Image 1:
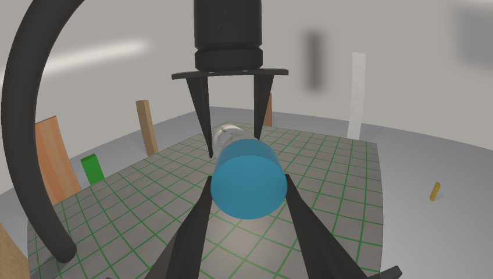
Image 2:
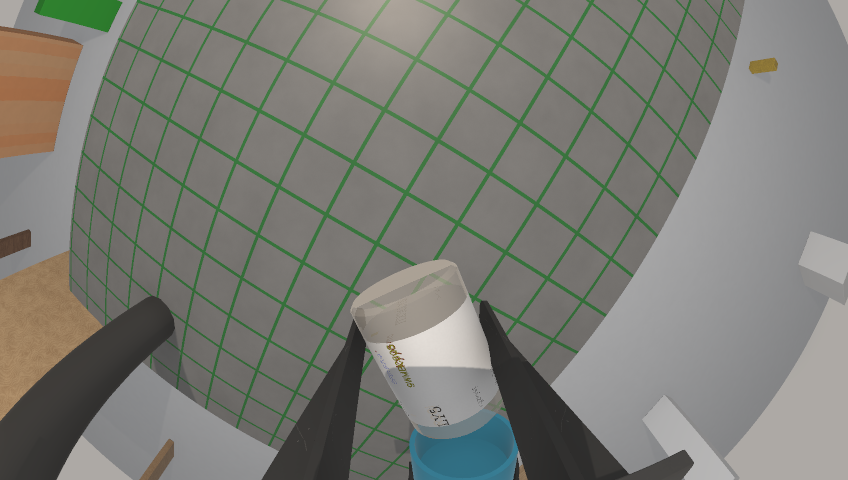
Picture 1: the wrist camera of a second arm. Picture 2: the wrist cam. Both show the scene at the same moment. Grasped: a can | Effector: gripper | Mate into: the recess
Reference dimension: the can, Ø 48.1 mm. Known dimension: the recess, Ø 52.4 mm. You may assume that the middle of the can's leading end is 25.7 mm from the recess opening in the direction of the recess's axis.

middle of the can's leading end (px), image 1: [244, 158]
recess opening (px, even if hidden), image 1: [247, 168]
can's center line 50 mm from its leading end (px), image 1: [231, 145]
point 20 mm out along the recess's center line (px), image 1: [247, 159]
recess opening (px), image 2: [464, 440]
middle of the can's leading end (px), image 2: [459, 405]
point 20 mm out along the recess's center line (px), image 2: [464, 414]
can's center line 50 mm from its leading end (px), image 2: [418, 321]
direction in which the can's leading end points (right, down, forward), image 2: [0.39, 0.91, 0.15]
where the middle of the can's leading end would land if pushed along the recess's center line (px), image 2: [459, 440]
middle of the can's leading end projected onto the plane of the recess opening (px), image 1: [244, 169]

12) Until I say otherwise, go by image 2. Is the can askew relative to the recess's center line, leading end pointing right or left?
right

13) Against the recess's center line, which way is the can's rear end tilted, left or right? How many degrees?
left, 19 deg

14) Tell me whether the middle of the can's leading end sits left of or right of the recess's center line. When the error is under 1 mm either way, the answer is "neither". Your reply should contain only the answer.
left

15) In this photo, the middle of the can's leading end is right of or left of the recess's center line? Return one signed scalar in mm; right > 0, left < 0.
-2.7

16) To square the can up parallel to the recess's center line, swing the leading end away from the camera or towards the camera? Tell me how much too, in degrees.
0 deg

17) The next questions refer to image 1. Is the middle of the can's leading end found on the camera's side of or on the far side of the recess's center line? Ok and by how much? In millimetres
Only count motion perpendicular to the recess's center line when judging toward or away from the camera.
far side, 0.6 mm
